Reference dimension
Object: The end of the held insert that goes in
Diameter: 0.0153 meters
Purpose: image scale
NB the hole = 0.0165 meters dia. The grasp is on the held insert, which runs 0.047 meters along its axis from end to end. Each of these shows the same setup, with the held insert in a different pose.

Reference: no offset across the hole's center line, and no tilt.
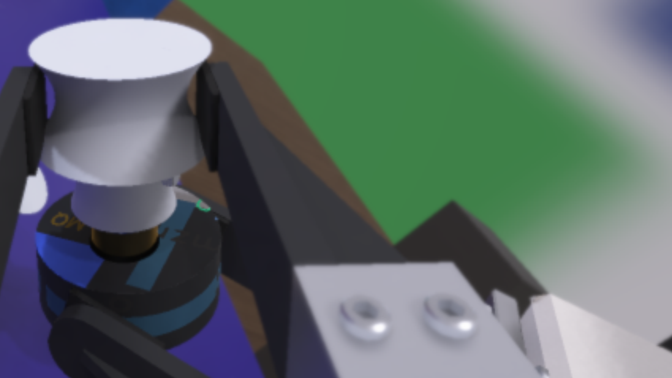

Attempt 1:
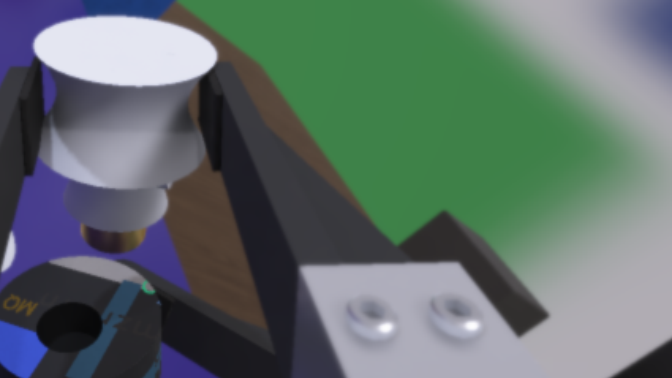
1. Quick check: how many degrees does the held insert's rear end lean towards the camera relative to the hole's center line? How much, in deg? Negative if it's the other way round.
2.7
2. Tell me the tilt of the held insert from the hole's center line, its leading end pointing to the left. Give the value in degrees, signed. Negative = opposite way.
4.4
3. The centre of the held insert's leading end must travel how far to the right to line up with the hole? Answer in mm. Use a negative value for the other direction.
-11.4
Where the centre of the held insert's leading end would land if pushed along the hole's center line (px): (115, 326)
